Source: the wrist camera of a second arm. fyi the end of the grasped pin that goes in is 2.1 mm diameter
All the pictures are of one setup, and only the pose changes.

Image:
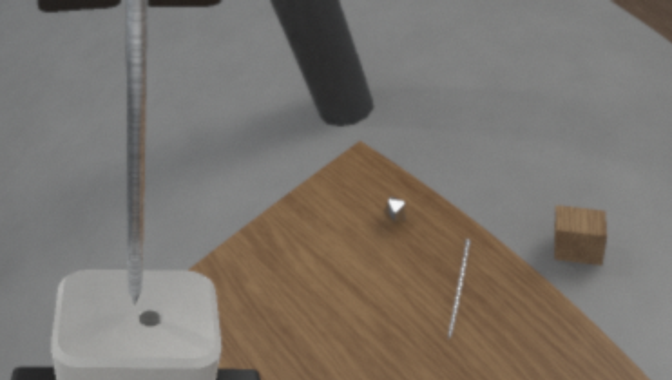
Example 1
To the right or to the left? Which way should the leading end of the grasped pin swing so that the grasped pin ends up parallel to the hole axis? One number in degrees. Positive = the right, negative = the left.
0

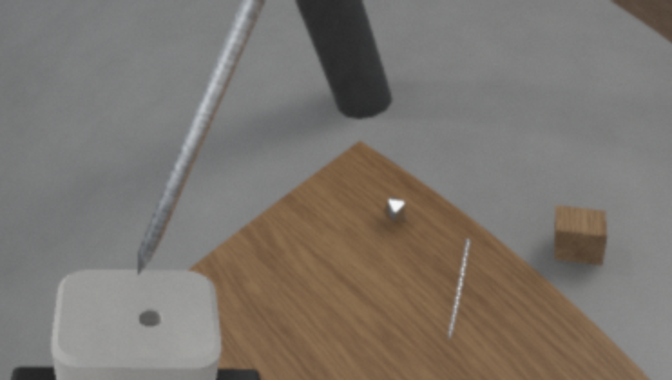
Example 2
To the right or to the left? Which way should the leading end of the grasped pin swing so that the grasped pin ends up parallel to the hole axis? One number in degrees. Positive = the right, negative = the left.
+17

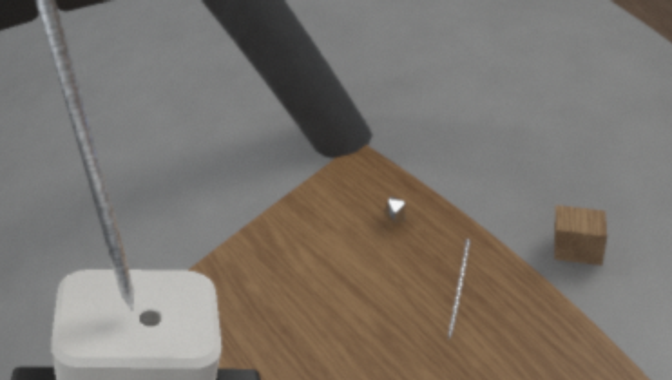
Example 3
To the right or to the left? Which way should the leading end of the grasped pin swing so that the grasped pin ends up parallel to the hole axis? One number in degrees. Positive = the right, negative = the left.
-13
